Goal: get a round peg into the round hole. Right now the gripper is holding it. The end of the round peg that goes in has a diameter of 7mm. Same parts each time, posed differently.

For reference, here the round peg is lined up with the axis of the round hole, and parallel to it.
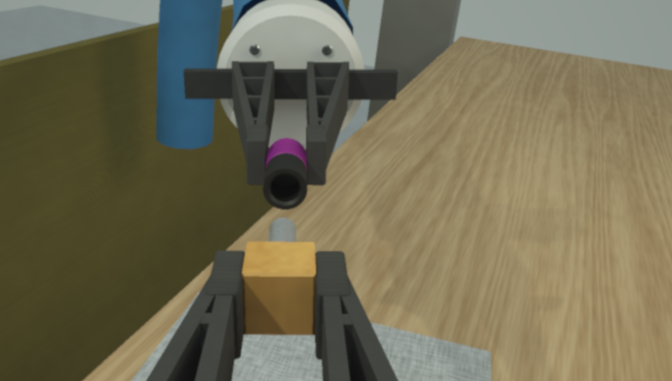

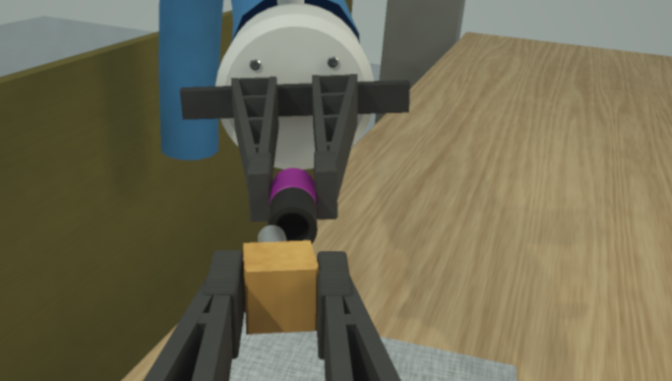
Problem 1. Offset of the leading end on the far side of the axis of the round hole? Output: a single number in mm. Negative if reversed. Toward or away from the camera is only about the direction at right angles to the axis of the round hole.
1

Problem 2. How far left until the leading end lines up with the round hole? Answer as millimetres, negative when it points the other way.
-5
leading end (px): (271, 237)
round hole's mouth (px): (292, 230)
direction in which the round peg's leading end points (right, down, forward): [-0.10, -0.27, 0.96]
